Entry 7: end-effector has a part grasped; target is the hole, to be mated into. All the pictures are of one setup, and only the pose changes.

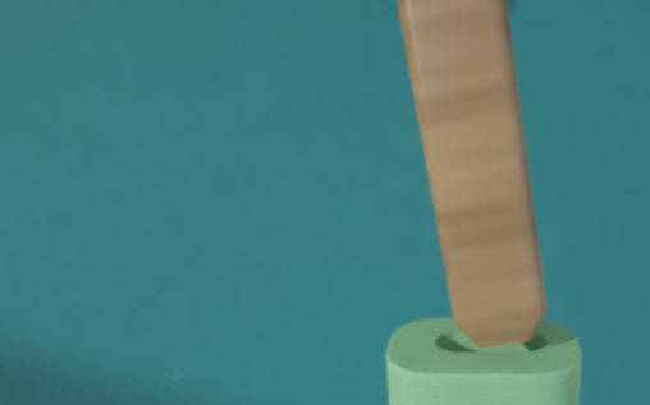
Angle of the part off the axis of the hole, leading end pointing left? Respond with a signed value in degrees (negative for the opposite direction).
-9
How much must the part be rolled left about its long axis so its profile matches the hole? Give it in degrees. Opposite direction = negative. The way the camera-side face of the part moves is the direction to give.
-3

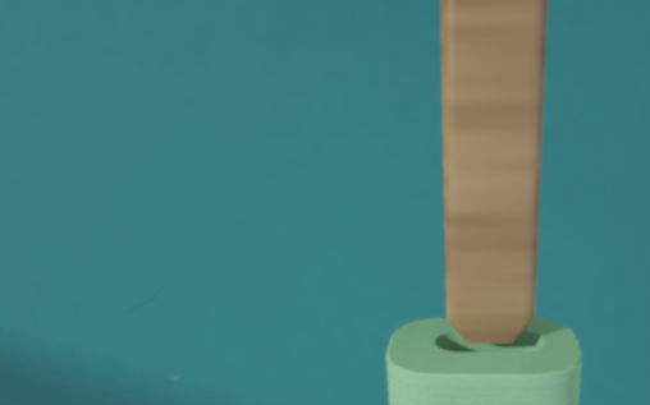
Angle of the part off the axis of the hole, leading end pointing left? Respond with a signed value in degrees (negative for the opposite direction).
0
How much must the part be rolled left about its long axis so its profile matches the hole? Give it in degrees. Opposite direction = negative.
0

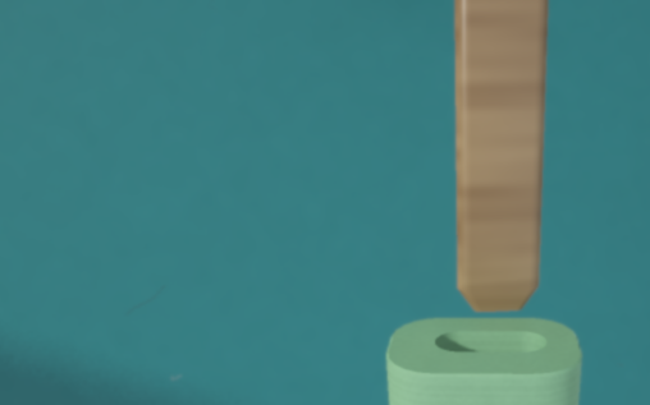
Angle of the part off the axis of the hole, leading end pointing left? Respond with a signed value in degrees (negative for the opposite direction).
0
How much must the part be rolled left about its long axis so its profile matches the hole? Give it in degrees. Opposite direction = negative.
9

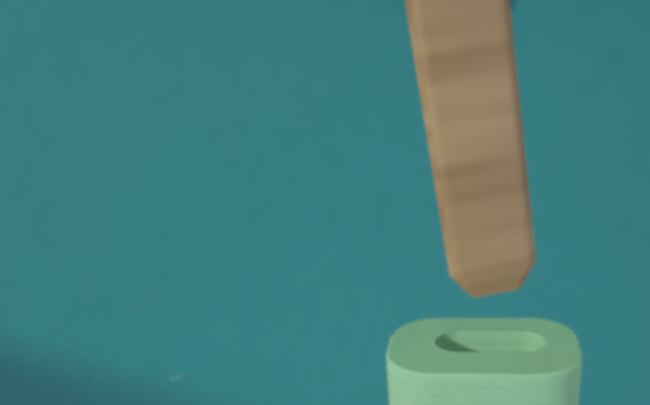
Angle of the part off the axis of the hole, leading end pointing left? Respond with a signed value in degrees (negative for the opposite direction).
-8
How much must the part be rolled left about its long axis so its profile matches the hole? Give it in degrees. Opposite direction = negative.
10

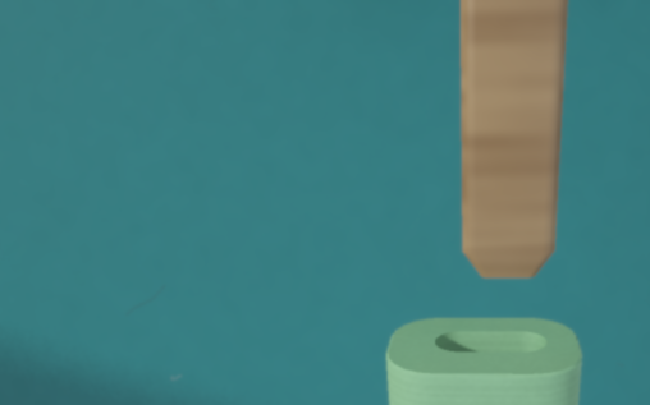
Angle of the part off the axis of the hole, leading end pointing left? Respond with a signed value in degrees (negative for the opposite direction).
0
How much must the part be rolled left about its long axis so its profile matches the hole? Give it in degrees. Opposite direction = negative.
1

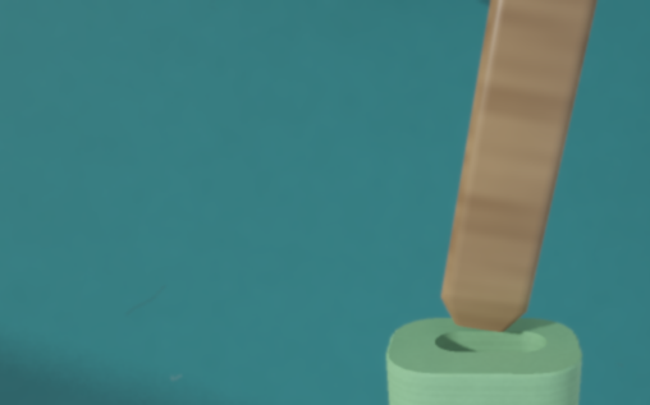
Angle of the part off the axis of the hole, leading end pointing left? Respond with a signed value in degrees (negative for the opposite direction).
10
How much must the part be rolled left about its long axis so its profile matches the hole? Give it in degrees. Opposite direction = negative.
3

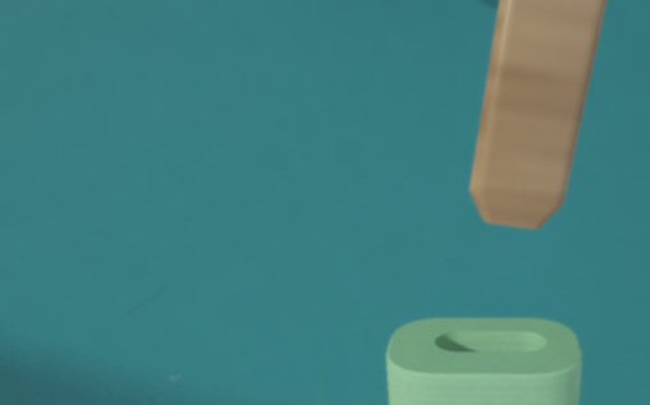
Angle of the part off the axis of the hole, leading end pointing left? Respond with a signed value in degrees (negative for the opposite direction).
9
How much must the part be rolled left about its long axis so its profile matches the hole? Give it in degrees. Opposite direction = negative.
8

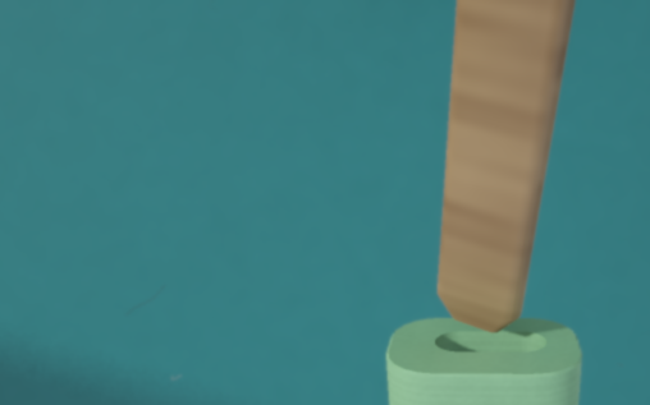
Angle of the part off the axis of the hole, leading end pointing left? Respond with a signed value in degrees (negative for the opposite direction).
5
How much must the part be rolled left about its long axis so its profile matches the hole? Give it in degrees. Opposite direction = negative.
-23
